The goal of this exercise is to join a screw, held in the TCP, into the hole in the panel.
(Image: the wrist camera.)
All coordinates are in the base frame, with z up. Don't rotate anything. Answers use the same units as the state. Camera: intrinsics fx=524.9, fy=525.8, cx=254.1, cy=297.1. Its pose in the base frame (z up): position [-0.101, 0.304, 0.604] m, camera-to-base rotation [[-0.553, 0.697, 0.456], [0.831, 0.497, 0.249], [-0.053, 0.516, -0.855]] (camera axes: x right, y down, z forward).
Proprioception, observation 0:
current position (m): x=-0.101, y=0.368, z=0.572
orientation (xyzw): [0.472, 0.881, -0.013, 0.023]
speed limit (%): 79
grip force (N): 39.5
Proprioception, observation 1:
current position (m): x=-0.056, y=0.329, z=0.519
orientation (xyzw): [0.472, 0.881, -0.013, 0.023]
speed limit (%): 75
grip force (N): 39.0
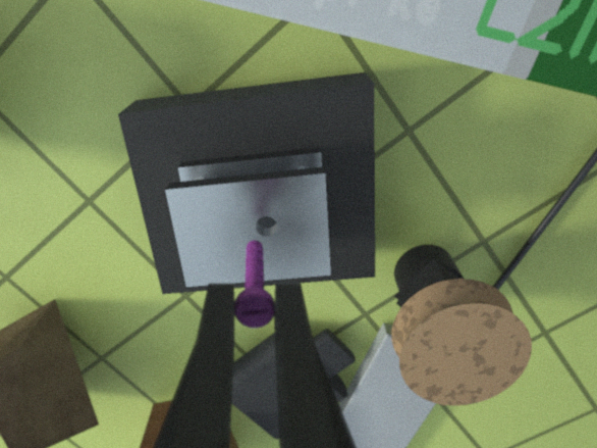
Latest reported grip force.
39.0 N
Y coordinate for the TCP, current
0.329
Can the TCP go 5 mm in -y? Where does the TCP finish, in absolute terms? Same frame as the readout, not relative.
x=-0.056, y=0.324, z=0.519
